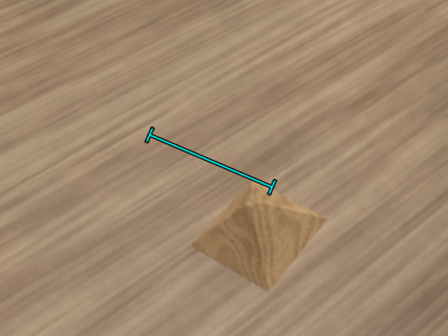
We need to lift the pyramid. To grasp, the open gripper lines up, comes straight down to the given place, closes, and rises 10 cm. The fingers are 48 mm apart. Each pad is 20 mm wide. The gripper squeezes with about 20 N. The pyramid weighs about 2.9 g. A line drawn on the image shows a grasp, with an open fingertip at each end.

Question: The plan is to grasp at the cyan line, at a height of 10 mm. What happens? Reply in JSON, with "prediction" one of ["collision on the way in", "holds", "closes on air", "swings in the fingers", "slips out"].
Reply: {"prediction": "collision on the way in"}
